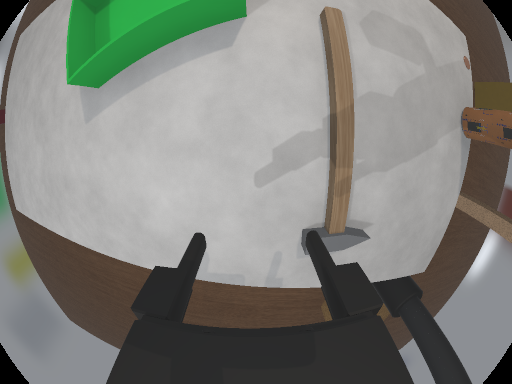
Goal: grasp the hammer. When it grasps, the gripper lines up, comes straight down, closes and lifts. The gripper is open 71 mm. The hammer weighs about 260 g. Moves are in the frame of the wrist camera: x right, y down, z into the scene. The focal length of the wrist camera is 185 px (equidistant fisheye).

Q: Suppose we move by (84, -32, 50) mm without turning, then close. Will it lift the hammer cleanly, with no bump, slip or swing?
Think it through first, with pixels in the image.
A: Open fingertips: (305, 194) and (365, 193)
Their height above the table: 8 mm
Way in: clear.
The fingers overlap it by 8 mm from their tips.
Width at the pads: 18 mm
Once gripped, the pads press on it head-on.
Weight: about 260 g
Center of mass: (334, 222), 31 mm horizontally from the middle of where it's gripped
The pads can hold that.
Answer: Yes.
